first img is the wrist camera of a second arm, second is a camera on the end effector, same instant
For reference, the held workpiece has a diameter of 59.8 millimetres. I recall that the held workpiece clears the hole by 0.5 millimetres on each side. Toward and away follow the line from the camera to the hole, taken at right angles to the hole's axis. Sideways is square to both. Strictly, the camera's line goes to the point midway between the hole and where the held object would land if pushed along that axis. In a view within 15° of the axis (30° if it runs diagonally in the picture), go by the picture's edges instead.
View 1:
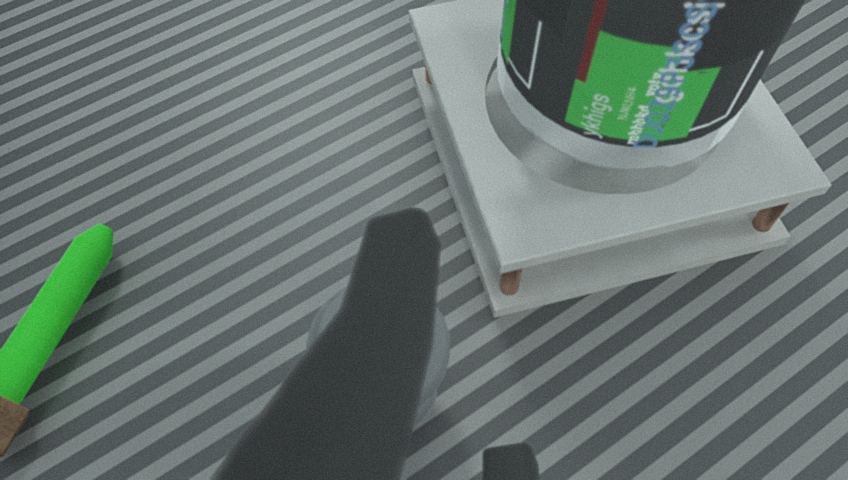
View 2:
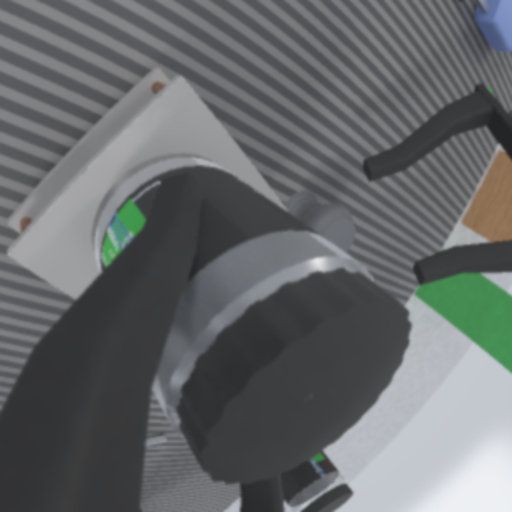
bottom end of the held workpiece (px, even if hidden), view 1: [616, 76]
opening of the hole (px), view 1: [603, 96]
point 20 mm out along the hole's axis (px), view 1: [619, 37]
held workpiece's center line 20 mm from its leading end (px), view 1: [636, 15]
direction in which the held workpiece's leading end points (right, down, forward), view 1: [0.01, 0.49, 0.87]
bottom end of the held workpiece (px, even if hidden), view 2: [174, 235]
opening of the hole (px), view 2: [171, 229]
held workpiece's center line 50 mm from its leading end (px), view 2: [243, 318]
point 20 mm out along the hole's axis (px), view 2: [191, 257]
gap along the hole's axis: 7.0 mm
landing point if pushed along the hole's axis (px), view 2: [168, 226]
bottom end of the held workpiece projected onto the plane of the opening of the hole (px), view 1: [611, 95]
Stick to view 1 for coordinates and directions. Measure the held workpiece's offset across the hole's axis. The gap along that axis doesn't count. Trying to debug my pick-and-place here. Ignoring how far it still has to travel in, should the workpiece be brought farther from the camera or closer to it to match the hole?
Closer
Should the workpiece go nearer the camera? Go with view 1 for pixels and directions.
Yes
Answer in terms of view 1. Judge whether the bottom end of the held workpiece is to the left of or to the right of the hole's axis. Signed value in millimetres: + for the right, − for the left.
+1.9
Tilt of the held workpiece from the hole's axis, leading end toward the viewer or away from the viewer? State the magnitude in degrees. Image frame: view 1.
away, 1°
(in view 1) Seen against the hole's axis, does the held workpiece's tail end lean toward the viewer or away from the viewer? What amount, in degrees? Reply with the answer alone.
toward, 1°
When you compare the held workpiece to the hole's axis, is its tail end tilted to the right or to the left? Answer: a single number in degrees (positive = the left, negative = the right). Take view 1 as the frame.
-1
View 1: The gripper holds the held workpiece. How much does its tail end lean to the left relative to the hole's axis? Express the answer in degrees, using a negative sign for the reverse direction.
-1
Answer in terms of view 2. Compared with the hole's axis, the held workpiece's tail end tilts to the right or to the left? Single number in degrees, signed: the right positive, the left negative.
+1
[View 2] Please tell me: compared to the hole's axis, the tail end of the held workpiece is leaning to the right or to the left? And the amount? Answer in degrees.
right, 1°
